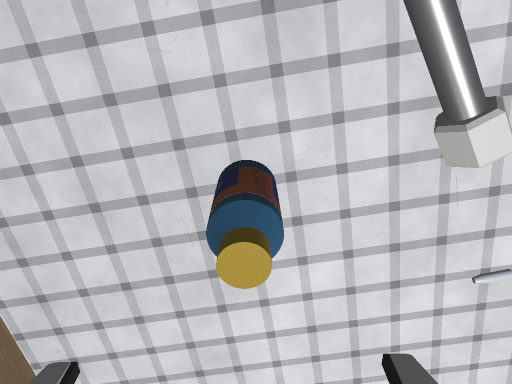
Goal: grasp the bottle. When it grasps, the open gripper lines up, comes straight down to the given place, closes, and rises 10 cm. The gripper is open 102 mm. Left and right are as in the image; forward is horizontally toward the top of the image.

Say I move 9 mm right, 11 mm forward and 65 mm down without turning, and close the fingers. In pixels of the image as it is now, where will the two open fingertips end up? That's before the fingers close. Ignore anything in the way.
[152, 237] and [357, 232]

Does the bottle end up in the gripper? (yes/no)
no

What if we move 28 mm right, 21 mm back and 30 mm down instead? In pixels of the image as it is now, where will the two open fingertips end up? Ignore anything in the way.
[183, 340] and [413, 334]

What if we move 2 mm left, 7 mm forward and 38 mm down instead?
[112, 279] and [350, 273]
